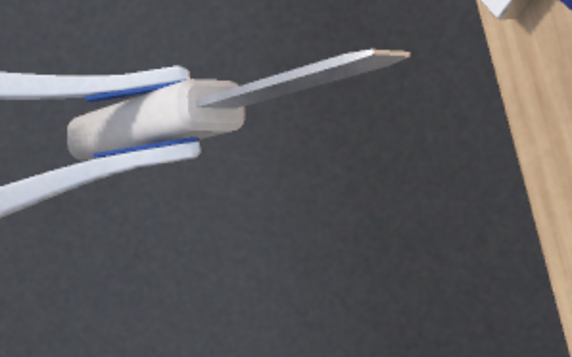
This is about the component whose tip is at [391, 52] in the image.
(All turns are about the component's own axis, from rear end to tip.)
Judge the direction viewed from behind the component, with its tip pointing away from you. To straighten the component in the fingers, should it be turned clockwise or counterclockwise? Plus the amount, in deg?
clockwise, 6 deg

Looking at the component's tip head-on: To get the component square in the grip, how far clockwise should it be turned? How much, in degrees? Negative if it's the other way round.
-6
